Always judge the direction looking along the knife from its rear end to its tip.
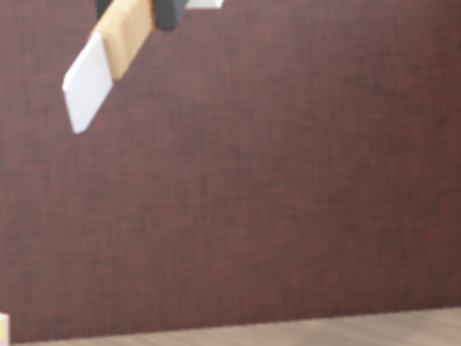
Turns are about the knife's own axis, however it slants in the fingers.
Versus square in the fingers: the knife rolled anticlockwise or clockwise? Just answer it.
Clockwise

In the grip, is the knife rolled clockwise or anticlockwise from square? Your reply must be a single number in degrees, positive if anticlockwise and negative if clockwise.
-5
